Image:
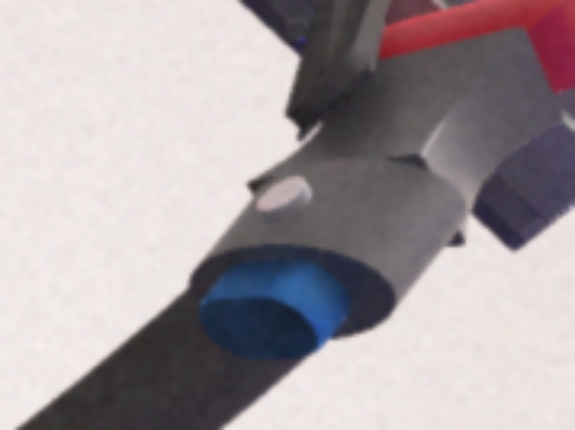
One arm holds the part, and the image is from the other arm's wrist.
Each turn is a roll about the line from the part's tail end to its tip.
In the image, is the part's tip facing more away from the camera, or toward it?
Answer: Toward
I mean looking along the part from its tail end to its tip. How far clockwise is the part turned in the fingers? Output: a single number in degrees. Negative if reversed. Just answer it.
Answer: -23
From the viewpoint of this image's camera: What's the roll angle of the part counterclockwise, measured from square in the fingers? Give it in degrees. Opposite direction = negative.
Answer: -23
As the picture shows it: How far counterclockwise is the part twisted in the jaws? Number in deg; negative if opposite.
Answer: -23
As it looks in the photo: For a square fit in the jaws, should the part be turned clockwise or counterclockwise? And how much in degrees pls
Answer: 23° counterclockwise
